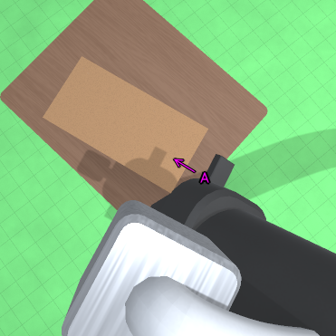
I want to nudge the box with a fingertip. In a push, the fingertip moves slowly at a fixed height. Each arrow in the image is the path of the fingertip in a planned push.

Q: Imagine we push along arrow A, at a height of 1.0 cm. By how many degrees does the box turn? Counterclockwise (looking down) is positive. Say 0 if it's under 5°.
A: 0
